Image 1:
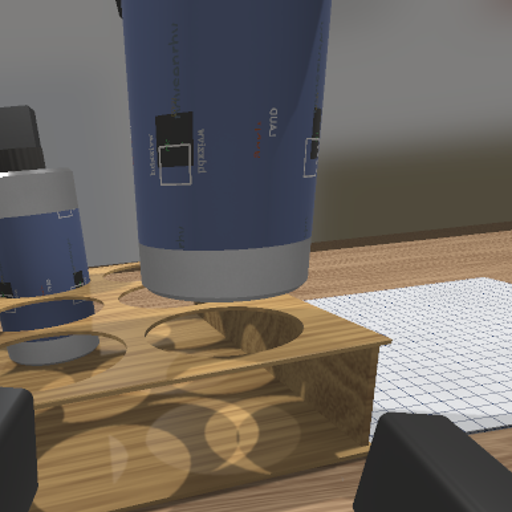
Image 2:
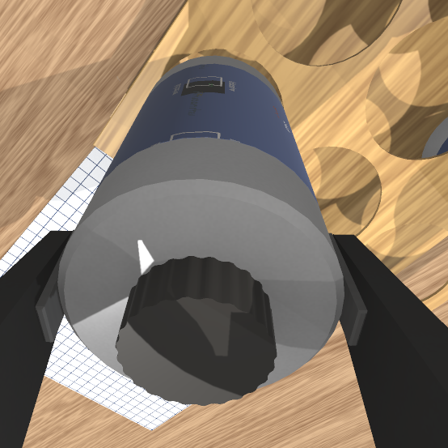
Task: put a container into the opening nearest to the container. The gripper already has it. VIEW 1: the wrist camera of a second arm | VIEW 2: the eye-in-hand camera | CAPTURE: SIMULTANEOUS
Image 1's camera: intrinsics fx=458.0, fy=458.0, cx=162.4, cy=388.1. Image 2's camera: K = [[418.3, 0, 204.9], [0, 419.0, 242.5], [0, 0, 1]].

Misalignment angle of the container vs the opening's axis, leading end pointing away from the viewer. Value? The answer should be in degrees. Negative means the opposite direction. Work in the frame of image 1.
1
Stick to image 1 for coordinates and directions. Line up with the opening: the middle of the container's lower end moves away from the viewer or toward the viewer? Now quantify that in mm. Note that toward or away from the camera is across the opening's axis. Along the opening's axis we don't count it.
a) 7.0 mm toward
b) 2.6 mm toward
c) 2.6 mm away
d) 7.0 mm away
c
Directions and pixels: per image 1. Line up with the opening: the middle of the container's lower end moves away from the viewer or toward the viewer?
Away
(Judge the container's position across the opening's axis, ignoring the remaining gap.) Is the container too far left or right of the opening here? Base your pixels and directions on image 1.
right
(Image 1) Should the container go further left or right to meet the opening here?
left
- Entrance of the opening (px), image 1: (222, 327)
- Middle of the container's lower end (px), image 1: (222, 282)
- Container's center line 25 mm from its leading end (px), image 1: (223, 213)
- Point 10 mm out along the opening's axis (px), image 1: (221, 303)
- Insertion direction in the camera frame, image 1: [0.09, 0.90, 0.42]
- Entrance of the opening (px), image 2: (217, 121)
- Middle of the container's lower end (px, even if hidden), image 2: (213, 131)
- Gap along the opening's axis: 19.3 mm
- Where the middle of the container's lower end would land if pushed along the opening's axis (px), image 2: (212, 117)
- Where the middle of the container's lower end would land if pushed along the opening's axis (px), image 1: (224, 329)
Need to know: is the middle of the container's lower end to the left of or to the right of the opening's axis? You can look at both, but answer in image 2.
Left
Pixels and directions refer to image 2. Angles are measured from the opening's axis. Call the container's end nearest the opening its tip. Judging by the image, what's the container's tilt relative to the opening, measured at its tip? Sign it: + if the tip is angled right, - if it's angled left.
2°
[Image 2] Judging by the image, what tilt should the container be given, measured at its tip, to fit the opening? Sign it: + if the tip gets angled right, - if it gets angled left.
-2°
